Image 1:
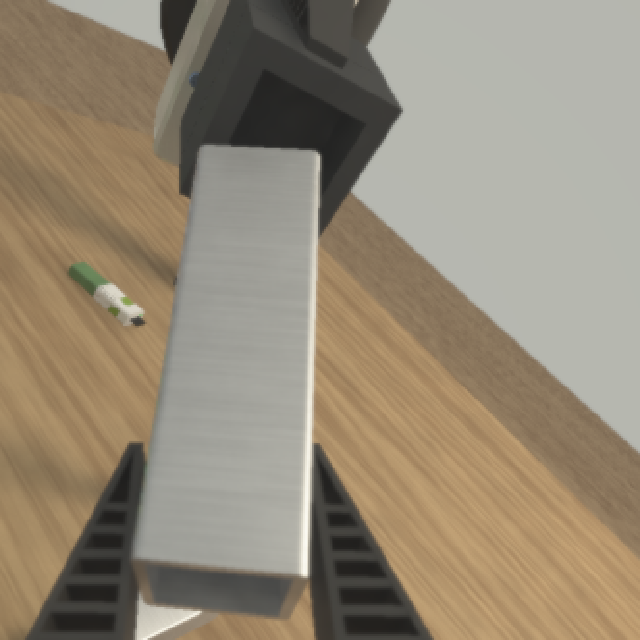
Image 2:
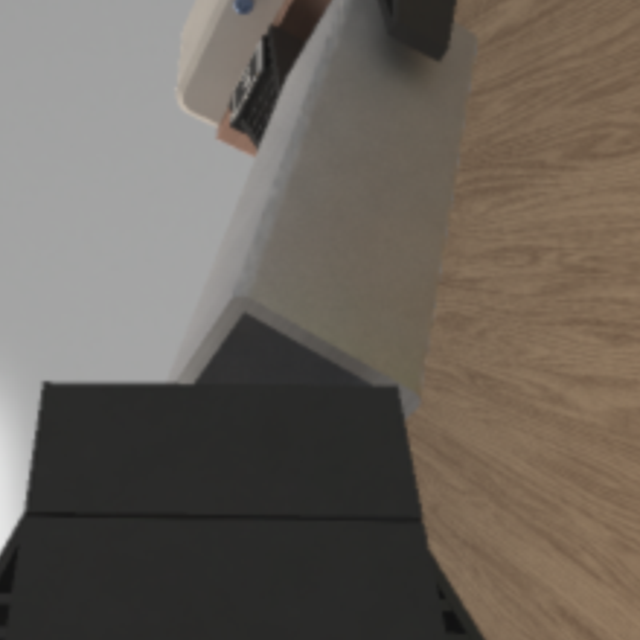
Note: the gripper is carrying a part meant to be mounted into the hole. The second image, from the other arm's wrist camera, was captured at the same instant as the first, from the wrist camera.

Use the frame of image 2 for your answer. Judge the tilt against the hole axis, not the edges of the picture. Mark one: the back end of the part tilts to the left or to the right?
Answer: right
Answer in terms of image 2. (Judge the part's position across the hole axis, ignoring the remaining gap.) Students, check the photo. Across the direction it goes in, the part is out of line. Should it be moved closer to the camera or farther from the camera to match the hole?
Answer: Farther
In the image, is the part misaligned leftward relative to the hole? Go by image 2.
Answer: No
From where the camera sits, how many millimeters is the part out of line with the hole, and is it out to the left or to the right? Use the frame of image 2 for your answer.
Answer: 10 mm, to the right
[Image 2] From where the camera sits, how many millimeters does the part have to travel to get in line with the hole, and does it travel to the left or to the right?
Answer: 10 mm, to the left
